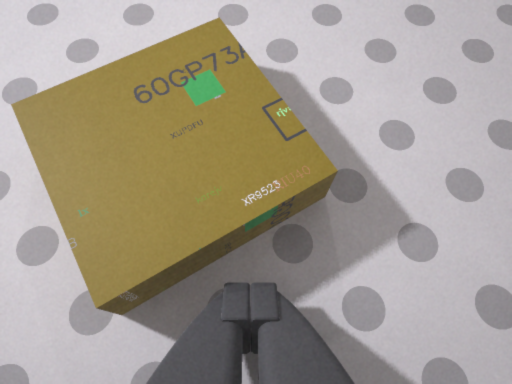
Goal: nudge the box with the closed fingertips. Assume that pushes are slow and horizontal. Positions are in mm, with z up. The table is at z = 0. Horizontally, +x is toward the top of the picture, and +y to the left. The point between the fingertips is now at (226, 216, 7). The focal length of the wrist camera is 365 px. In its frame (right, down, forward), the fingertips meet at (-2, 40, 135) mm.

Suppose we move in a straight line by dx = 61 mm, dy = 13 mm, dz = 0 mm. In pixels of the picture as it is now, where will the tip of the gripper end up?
(220, 155)

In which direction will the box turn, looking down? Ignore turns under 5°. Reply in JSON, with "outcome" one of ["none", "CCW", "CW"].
{"outcome": "CCW"}
